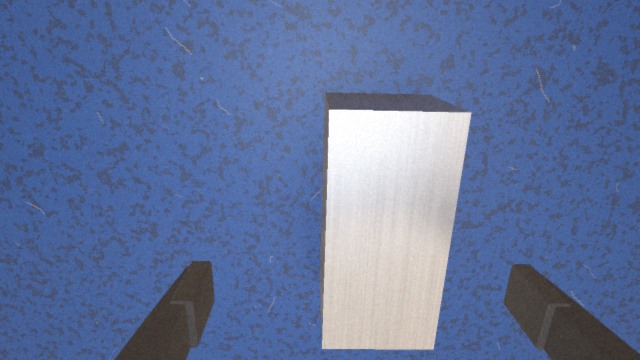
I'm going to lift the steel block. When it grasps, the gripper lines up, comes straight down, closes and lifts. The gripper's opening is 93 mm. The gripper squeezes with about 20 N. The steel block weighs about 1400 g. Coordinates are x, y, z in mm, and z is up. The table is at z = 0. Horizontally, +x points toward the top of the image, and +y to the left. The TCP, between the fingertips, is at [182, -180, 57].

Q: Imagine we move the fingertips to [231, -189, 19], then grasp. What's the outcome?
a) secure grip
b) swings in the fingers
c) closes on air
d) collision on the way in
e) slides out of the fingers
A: b

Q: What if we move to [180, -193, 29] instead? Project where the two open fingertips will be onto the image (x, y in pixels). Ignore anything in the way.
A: [266, 241] and [504, 244]
